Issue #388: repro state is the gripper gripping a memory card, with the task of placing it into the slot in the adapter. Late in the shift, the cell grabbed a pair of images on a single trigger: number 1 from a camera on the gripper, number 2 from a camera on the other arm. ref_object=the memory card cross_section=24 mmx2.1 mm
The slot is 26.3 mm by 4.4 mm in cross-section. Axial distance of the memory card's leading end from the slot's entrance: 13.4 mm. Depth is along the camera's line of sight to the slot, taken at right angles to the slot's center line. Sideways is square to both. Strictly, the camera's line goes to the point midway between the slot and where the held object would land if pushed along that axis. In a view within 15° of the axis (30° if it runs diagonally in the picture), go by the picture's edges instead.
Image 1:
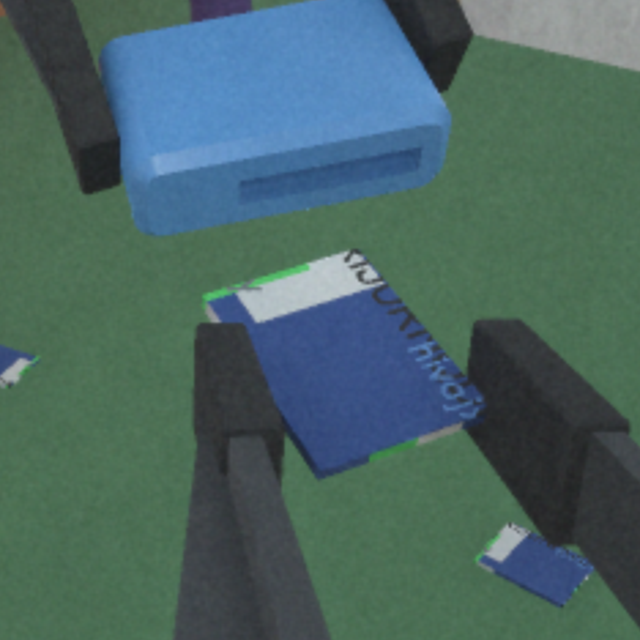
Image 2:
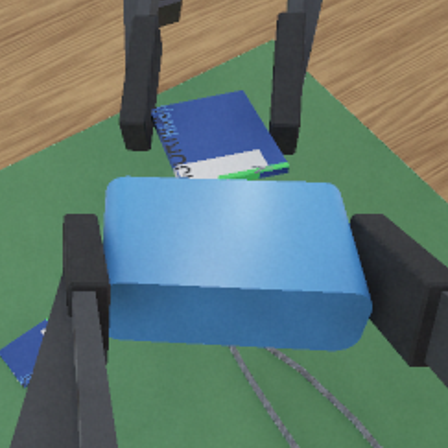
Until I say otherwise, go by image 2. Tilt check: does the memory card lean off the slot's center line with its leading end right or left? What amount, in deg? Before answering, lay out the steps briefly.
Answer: Leading end at (236, 180)
30 mm back along its center line: (198, 106)
If it were straight, that would be at (226, 105)
The difference has a component of 28.1 px left
At about 4.11 px/mm, that's 28.1 / 4.11 = 6.8 mm
Its rear end leans asin(6.8 / 30) = 13° that way, so its leading end points right
Answer: 13 degrees right
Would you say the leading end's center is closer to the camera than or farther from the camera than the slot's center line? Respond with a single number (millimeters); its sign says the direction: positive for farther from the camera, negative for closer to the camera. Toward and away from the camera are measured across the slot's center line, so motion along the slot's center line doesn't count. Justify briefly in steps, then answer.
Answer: Image 2: leading end at (236, 180), slot at (192, 203)
Image 1: leading end at (280, 275), slot at (329, 176)
Let g be the gap along the axis, d the offset away from image 2's camera, and s the offset to the right in image 2
s ≈ 9.6 mm
In image 2 it looks 4.3 mm out along the axis: 0.65 g - 0.76 d + 0.04 s = 4.3
In image 1 it looks 9.4 mm out along the axis: 0.7 g + 0.61 d - 0.38 s = 9.4
Solving: g = 13.3 mm, d = 6.2 mm
Answer: 6.2
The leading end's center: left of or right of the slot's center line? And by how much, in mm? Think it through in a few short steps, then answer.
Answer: Leading end at (236, 180), slot at (192, 203)
Gap along the axis ≈ 13.4 mm
Pushed straight in, it lands at (241, 220)
Its miss has a component of 47.7 px right
Scale that way ≈ 4.95 px/mm
Offset = 47.7 / 4.95 = 9.6 mm
Answer: 9.6 mm right
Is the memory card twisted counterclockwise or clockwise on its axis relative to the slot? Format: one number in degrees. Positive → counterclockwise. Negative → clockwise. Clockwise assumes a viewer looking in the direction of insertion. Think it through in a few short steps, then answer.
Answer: Across its leading end, its midline runs from (183, 190) to (289, 169)
Matched to the slot, that would run from (183, 186) to (288, 174)
So it's rolled about 6° clockwise
Answer: -6
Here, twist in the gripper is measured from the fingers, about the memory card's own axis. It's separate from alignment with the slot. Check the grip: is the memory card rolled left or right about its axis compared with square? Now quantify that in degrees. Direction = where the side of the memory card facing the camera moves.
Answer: 0 degrees
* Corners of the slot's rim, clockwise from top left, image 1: (239, 181), (422, 146), (418, 170), (239, 204)
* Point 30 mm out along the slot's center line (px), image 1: (398, 328)
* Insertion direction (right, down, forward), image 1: [-0.15, -0.76, 0.63]
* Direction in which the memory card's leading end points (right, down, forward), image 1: [-0.37, -0.70, 0.61]
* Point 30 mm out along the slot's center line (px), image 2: (186, 120)
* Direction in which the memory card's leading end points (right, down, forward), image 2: [0.14, 0.69, -0.71]
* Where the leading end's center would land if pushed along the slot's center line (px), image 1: (256, 211)
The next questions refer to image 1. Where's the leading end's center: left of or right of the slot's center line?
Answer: Left
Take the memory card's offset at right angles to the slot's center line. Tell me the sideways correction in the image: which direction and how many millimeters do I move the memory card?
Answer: Right, 11.4 mm
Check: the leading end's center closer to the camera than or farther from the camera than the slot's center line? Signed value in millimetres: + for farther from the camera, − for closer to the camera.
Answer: 0.7
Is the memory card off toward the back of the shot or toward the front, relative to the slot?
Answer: Toward the back
